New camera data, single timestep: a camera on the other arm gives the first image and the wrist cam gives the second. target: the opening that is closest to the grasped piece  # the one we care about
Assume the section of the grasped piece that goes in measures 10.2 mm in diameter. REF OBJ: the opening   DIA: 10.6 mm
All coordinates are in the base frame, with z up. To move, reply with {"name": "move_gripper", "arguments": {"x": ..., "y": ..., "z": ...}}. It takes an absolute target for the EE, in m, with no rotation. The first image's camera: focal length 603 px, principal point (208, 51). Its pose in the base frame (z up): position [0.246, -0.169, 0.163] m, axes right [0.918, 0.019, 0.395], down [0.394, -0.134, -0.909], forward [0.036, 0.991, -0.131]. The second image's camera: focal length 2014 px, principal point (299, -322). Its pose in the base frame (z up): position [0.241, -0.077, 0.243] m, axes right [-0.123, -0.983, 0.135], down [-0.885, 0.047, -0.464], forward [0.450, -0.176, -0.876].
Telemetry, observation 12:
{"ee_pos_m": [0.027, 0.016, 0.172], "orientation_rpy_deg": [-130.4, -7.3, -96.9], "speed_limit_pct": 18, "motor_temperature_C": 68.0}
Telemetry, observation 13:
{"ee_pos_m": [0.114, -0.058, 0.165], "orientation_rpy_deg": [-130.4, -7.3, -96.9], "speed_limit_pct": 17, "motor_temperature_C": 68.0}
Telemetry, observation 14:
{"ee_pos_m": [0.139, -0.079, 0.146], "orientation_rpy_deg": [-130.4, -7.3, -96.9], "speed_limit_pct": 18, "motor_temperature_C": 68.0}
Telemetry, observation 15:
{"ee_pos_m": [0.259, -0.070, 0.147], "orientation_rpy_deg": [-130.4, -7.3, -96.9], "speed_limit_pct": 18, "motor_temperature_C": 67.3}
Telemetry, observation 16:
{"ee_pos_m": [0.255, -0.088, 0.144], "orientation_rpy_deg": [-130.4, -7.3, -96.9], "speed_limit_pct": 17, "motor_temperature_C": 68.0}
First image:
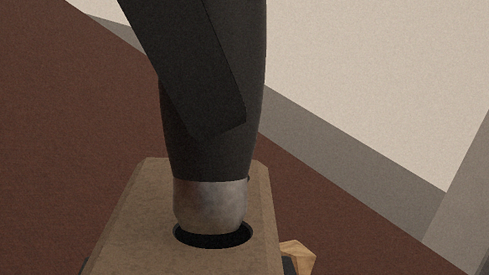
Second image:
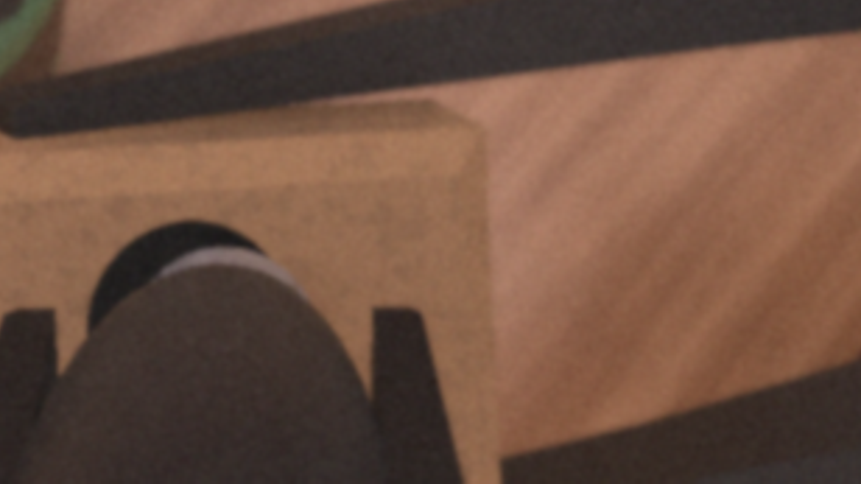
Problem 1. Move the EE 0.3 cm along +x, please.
{"name": "move_gripper", "arguments": {"x": 0.258, "y": -0.088, "z": 0.144}}
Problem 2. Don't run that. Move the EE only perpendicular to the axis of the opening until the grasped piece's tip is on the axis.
{"name": "move_gripper", "arguments": {"x": 0.255, "y": -0.086, "z": 0.144}}
